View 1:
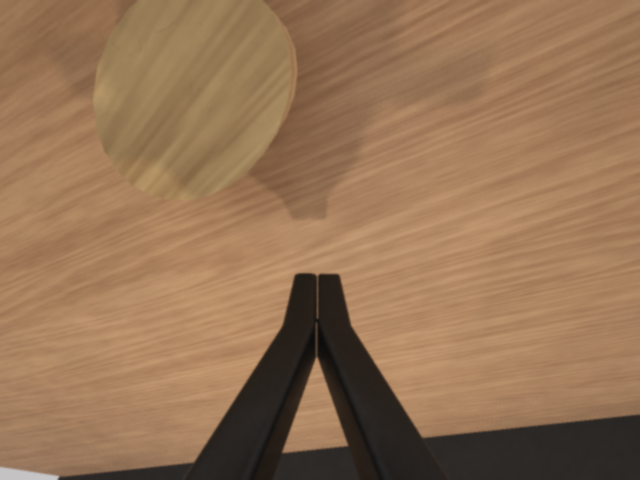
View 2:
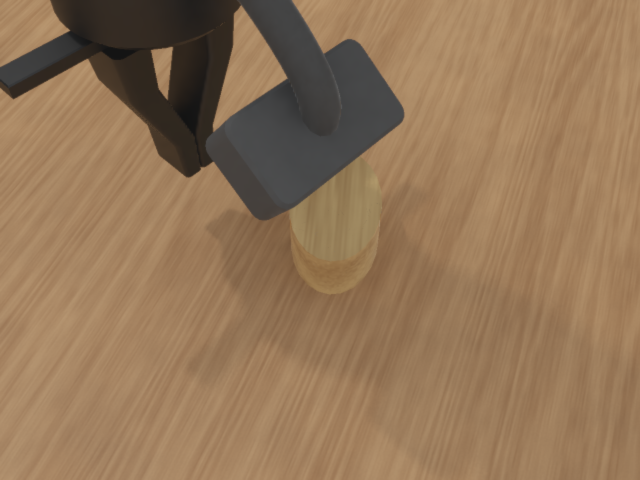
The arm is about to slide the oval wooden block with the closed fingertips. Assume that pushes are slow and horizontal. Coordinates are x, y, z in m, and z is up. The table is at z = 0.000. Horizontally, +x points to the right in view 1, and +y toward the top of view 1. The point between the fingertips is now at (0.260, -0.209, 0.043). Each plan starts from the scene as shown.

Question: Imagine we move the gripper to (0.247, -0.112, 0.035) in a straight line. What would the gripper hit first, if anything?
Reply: Nothing

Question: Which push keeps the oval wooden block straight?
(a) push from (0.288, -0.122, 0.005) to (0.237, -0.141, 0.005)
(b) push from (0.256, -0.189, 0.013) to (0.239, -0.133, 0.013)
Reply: (a)

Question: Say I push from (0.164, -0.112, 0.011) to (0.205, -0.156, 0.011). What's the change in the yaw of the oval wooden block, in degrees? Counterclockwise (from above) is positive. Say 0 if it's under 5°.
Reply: 36

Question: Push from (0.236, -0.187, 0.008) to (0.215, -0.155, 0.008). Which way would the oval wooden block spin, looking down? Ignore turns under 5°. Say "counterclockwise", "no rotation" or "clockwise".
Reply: clockwise

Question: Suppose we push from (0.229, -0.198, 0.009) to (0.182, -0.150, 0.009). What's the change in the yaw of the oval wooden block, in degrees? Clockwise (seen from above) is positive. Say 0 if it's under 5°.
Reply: 53

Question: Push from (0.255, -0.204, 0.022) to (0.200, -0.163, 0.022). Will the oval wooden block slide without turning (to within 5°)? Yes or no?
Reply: No
